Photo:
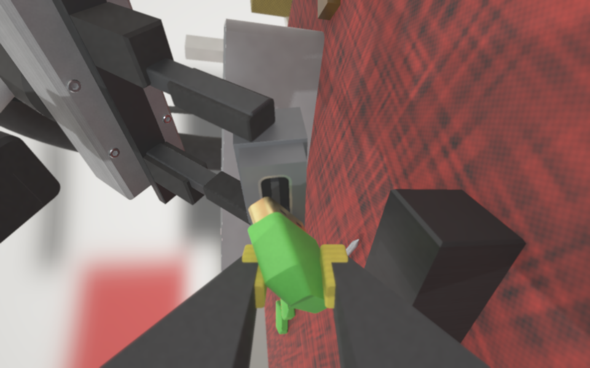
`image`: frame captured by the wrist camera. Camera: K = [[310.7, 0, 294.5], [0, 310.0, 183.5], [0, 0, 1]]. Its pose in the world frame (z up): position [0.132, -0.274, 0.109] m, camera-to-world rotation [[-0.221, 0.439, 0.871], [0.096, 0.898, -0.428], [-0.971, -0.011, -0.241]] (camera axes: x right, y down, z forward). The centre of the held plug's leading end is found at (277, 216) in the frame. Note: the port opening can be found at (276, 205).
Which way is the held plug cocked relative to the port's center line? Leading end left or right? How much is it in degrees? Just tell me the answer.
13 deg left
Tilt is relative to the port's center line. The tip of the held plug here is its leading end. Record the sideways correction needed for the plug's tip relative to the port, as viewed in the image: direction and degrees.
Right, 13°
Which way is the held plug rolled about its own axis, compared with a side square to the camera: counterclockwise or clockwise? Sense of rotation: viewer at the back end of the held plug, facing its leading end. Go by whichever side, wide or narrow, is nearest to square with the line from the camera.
counterclockwise
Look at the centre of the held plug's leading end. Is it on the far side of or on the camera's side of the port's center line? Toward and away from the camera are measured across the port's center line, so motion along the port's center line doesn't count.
far side
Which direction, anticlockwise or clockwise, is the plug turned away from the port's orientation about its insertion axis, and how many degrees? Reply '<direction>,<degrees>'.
anticlockwise,28
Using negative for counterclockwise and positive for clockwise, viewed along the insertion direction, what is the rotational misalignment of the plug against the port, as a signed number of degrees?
-28°
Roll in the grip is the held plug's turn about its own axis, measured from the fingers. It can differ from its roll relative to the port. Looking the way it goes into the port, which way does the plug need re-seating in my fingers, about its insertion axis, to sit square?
Clockwise
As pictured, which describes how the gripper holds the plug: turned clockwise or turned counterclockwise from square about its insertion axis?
It's held turned counterclockwise from square.
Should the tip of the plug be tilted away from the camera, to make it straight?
Yes
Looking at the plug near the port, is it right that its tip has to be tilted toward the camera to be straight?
No
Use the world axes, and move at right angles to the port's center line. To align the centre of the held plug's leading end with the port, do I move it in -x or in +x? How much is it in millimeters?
3 mm -x
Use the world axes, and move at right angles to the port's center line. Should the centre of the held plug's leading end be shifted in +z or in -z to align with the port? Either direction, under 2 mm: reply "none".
none
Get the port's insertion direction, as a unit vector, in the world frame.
[0.28, -0.96, -0.02]
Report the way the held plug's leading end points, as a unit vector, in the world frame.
[0.27, -0.94, 0.21]
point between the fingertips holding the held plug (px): (295, 254)
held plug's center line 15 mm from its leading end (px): (293, 256)
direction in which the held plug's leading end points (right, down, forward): [-0.35, -0.73, 0.59]
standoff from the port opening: 2 mm
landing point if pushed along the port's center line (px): (276, 210)
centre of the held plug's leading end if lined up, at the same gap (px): (277, 211)
